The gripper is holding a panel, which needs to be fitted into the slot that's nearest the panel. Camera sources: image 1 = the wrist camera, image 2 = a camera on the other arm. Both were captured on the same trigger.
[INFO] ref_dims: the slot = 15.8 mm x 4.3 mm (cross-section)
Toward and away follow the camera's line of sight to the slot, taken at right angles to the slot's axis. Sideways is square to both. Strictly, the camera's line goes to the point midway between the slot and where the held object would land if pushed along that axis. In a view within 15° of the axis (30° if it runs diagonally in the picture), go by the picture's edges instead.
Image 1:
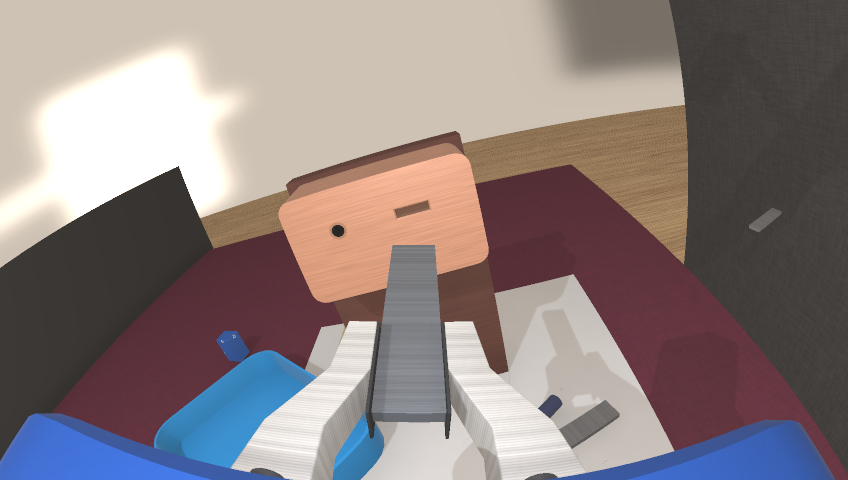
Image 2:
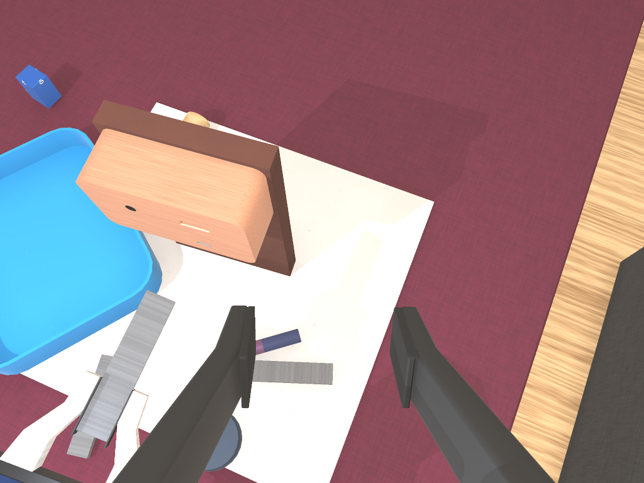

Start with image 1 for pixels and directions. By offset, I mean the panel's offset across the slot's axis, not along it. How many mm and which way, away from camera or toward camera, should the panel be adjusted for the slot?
1 mm toward the camera.

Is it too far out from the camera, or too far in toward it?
Too far out from the camera, 1 mm.

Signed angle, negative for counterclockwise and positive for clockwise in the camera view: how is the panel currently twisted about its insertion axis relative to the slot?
14.8°

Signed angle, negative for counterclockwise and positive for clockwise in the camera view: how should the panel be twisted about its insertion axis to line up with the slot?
-14.8°

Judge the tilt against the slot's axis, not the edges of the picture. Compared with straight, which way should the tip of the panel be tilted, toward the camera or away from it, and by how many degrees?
Away from the camera, 4.0°

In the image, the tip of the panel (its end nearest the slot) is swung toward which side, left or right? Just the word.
right

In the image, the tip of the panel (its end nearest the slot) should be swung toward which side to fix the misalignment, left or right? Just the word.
left

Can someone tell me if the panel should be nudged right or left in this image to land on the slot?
It should be nudged right.
